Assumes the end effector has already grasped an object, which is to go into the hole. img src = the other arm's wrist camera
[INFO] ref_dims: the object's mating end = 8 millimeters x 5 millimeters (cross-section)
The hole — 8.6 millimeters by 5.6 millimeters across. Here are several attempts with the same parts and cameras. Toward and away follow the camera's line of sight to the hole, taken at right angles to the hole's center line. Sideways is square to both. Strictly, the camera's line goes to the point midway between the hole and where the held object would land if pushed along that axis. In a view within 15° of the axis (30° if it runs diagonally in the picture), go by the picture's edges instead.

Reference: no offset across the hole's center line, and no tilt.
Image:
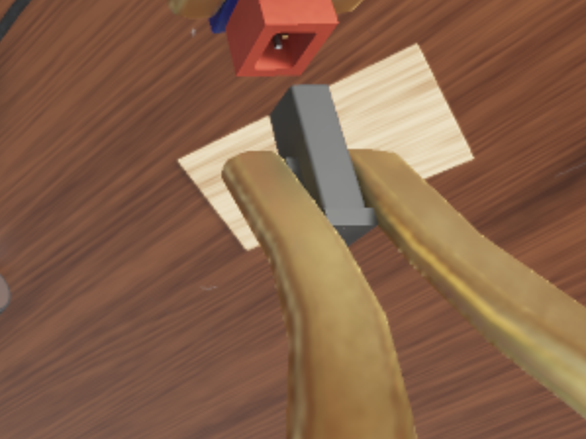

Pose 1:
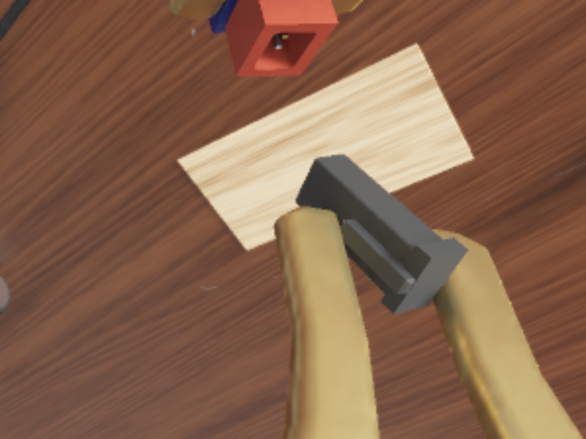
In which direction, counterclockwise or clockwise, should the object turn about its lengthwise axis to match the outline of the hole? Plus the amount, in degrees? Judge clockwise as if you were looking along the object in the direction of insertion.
Counterclockwise, 10°
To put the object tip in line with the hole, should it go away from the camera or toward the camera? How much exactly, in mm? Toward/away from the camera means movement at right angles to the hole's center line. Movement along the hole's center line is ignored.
Toward, 9.0 mm
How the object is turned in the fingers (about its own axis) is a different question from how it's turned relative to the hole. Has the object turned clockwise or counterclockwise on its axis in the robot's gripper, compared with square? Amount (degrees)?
0°
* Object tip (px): (317, 177)
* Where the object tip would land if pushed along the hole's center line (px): (292, 82)
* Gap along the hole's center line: 15.1 mm
